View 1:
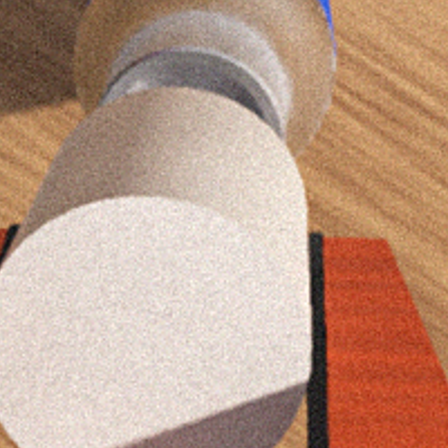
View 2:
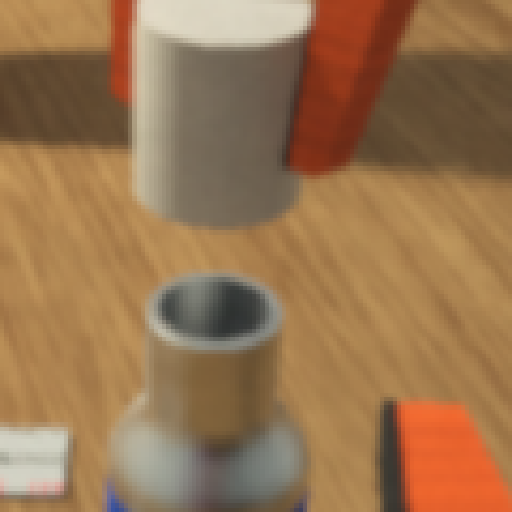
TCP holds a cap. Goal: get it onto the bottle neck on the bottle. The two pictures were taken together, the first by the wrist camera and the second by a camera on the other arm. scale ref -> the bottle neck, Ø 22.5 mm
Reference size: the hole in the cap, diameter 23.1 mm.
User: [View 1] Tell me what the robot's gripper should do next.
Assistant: It's lined up and straight, so push it straight on.
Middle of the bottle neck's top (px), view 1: (188, 141)
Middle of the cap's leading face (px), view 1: (174, 213)
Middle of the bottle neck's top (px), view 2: (214, 308)
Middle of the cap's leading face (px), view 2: (217, 186)
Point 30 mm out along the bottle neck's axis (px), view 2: (220, 147)
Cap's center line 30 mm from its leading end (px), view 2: (224, 10)
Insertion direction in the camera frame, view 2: [-0.05, 0.87, 0.49]
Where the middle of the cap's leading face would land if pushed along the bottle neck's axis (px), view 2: (213, 308)
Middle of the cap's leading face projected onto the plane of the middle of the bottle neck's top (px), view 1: (189, 140)
